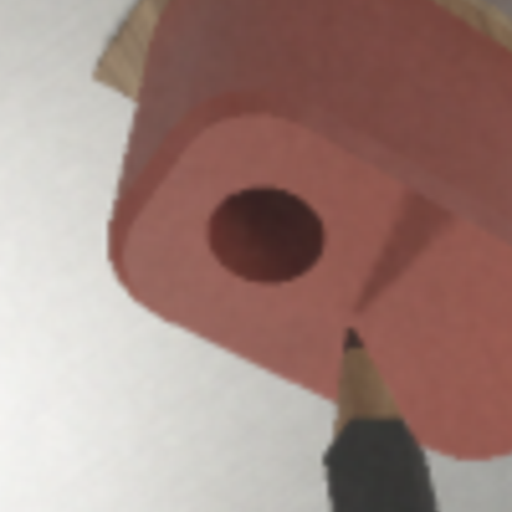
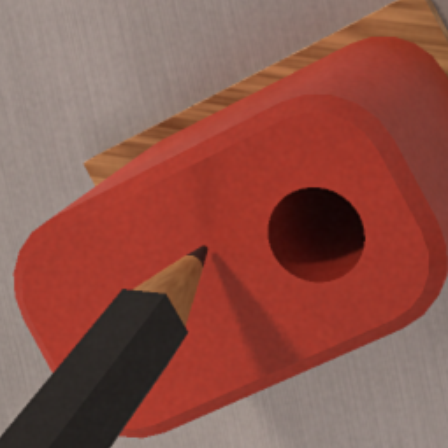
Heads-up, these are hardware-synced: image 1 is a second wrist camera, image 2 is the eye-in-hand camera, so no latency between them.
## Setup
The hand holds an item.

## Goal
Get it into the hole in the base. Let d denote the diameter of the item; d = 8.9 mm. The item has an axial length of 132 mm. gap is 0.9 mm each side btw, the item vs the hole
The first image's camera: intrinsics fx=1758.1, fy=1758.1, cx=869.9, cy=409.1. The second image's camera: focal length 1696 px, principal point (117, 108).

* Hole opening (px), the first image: (266, 236)
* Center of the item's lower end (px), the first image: (350, 330)
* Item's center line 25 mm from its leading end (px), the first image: (379, 479)
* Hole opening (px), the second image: (315, 235)
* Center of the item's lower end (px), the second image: (204, 249)
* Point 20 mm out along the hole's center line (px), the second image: (274, 287)
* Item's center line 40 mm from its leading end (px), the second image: (78, 414)
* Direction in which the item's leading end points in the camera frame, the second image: [0.32, -0.29, 0.90]
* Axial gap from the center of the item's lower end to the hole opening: 1.5 mm
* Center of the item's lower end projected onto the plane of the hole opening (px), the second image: (207, 245)
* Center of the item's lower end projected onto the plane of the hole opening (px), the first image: (350, 322)

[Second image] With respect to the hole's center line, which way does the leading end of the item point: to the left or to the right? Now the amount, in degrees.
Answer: Right, 1 degree

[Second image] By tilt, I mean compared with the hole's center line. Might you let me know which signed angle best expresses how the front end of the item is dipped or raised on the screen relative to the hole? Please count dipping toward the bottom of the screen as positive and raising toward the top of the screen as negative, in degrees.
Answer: -6°

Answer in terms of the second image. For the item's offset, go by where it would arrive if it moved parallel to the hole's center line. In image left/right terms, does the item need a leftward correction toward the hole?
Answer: No

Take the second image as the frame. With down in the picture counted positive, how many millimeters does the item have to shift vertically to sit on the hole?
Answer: -2.2 mm

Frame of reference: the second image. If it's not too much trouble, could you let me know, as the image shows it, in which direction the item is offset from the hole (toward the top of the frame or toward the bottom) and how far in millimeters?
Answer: Toward the bottom of the frame, 2.2 mm

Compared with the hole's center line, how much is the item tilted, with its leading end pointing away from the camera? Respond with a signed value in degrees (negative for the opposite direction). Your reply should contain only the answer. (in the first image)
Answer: 2

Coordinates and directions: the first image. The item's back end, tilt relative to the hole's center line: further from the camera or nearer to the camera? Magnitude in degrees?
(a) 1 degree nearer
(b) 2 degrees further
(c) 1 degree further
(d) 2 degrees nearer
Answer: d

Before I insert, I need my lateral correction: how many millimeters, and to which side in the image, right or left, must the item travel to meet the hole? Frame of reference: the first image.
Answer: 8.1 mm, left

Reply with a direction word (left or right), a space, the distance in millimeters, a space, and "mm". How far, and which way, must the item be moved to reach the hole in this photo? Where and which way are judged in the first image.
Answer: left 8.1 mm

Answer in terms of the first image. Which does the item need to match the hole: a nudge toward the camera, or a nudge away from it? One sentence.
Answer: It needs a nudge toward the camera.
